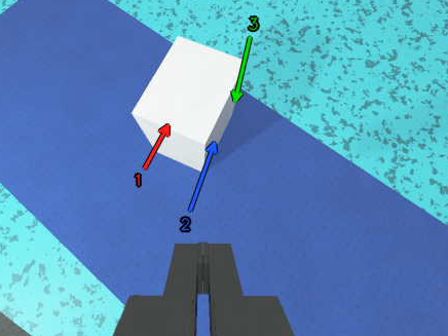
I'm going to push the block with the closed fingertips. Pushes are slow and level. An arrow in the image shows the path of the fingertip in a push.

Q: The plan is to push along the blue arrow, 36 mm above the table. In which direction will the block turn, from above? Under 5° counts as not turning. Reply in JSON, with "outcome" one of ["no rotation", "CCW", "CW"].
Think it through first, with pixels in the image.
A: The push goes from [190, 210] to [214, 143].
In the image, it goes mostly up.
The center of mass is at [192, 114].
The push's line passes right of the center of mass.
Pushing up, right of the center of mass, turns it counterclockwise.
Answer: {"outcome": "CCW"}
